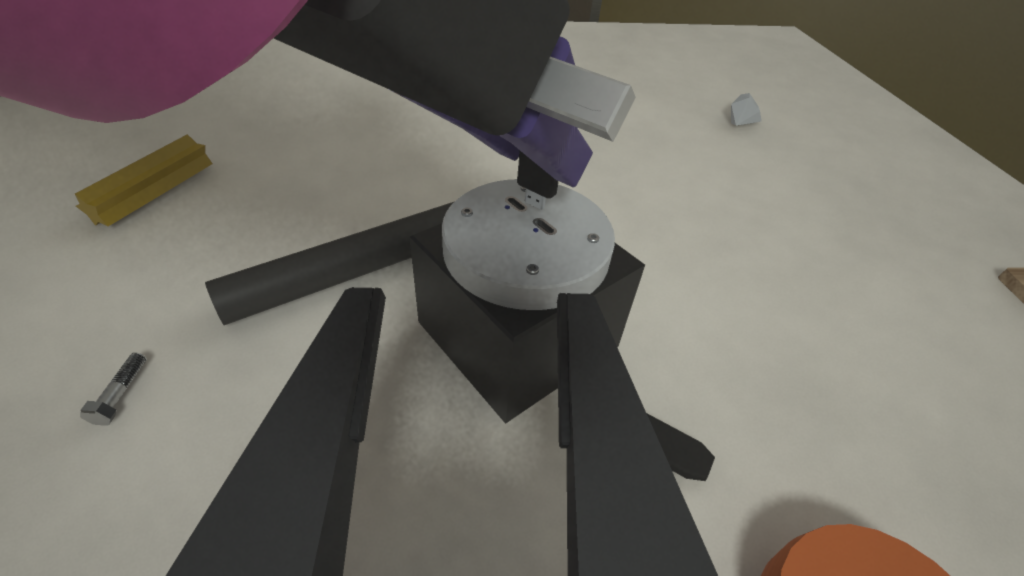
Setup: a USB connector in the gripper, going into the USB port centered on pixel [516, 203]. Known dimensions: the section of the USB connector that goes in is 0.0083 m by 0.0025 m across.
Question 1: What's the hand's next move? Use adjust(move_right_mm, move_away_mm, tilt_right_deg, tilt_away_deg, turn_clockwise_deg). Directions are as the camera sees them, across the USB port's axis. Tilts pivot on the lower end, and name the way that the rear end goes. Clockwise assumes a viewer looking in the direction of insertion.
adjust(-6.8, 3.5, -1, 2, 16)
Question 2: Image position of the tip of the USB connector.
(534, 204)
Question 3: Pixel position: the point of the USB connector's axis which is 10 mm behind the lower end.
(537, 181)
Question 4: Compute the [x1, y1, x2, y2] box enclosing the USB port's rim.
[507, 197, 524, 210]
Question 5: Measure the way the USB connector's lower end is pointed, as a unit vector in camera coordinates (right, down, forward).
[-0.07, 0.69, 0.72]
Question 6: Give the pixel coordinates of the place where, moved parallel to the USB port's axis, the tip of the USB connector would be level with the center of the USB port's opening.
(533, 211)
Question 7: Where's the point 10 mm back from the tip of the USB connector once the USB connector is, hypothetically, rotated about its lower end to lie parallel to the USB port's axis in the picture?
(537, 181)
